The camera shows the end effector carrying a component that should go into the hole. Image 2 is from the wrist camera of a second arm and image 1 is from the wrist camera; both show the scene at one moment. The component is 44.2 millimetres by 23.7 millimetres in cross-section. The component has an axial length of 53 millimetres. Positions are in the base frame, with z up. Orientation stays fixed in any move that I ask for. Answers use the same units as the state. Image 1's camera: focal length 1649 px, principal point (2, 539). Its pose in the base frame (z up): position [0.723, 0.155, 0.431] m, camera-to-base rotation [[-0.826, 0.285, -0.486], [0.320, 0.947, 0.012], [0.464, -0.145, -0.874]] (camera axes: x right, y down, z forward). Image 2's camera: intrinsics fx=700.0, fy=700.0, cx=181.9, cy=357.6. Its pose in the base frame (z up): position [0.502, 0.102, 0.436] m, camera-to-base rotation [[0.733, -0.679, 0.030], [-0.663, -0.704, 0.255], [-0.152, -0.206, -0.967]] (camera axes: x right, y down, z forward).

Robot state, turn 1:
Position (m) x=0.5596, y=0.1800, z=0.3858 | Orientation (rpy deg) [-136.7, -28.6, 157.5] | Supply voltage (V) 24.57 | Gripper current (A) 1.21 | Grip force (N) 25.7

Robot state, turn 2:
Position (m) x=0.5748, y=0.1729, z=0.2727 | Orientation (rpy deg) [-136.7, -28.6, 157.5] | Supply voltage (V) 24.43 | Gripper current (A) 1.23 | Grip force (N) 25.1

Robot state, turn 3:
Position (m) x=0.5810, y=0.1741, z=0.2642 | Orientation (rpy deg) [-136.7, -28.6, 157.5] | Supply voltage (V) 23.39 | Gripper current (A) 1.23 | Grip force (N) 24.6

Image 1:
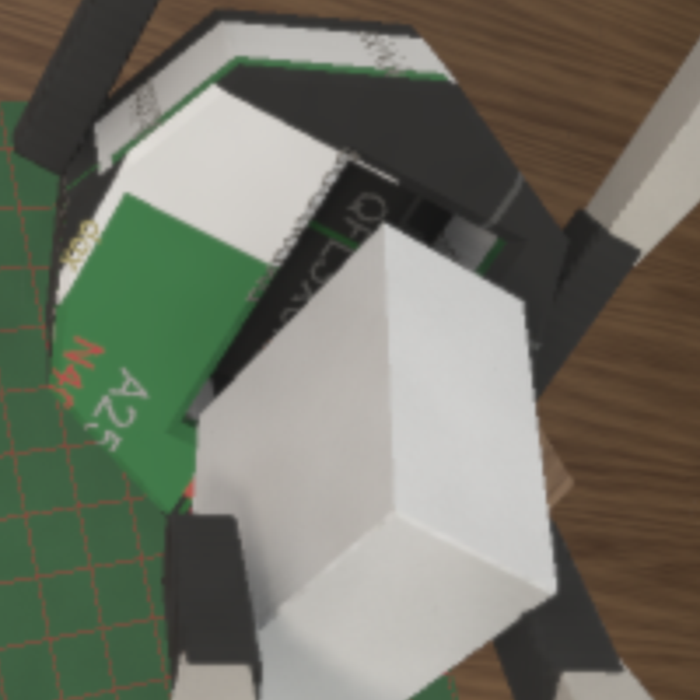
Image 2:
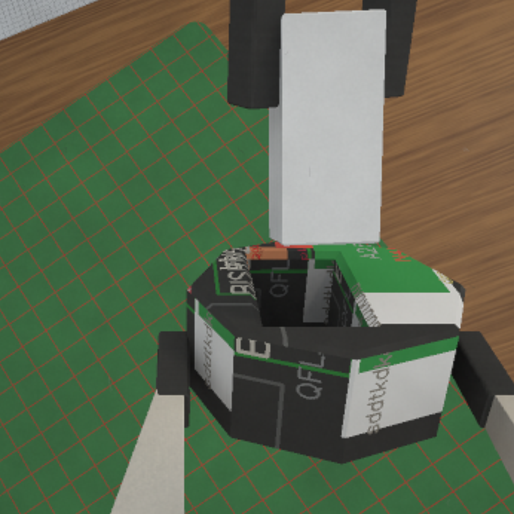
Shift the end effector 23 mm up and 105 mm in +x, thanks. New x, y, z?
x=0.6860, y=0.1741, z=0.2872
